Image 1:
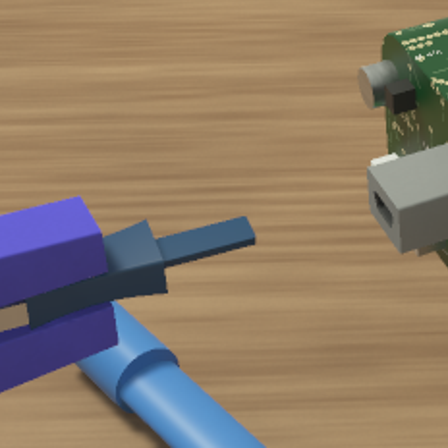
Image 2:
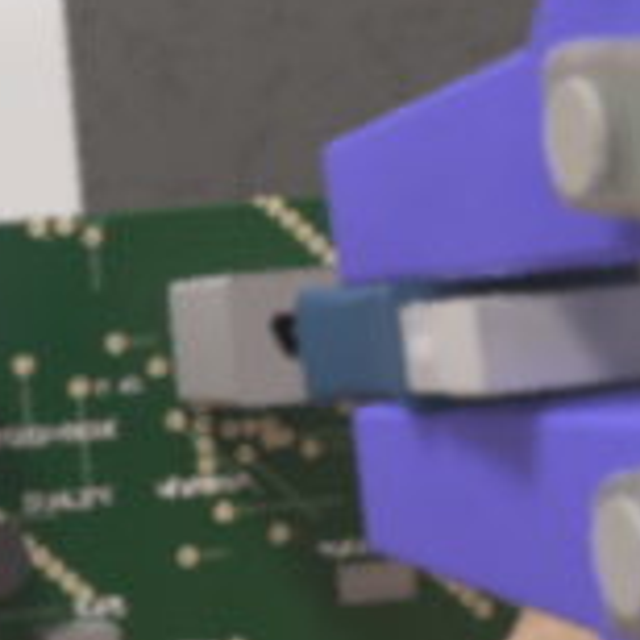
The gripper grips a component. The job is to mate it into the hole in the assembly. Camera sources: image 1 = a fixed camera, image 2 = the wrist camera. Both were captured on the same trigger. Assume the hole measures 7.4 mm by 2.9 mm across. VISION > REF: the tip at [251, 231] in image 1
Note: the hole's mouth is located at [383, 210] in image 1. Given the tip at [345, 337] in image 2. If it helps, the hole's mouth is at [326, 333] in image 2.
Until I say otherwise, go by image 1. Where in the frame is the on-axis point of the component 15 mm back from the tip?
[158, 255]

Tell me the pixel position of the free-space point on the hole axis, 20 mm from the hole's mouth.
[265, 247]

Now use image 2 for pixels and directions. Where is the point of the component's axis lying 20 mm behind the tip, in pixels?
[432, 336]

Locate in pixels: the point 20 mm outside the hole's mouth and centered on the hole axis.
[422, 328]

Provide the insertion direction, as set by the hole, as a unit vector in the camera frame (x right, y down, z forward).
[-0.13, 0.06, 0.99]

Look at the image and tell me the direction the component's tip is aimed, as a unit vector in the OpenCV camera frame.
[-0.06, 0.05, 1.00]

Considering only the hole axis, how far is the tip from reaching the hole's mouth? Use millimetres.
20.5 mm

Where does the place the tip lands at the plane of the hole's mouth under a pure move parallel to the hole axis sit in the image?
[254, 341]

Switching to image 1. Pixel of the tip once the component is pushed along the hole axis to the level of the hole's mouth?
[371, 194]

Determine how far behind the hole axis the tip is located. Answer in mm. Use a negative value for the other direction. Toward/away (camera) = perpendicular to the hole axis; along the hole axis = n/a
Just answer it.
4.2

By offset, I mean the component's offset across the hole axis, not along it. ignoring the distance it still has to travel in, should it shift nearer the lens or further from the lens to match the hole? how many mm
nearer the lens, 4.2 mm

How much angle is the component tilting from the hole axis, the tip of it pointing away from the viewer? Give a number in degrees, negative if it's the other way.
-3

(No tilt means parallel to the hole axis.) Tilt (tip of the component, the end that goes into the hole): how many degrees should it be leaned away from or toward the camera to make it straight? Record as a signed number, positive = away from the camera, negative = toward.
3°

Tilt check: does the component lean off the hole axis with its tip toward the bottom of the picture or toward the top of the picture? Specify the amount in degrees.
2° down

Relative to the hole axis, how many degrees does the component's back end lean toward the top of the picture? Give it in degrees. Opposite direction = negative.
2

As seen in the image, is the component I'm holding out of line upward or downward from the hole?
upward

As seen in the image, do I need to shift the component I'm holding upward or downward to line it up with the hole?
downward
